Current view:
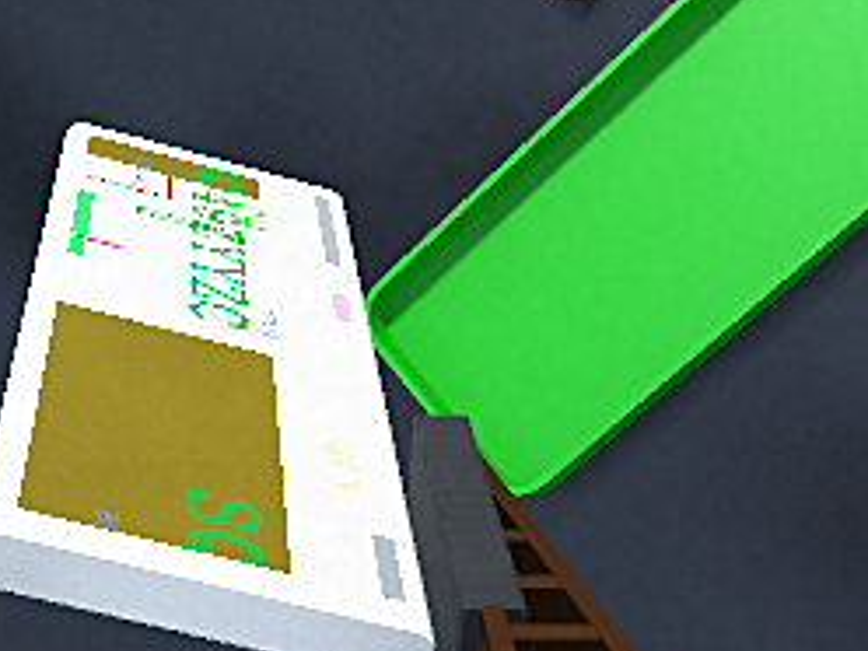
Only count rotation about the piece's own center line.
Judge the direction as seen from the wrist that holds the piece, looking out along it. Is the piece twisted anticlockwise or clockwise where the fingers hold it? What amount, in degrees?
clockwise, 16 degrees
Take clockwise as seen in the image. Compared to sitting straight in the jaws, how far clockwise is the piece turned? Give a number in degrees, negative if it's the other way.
+16
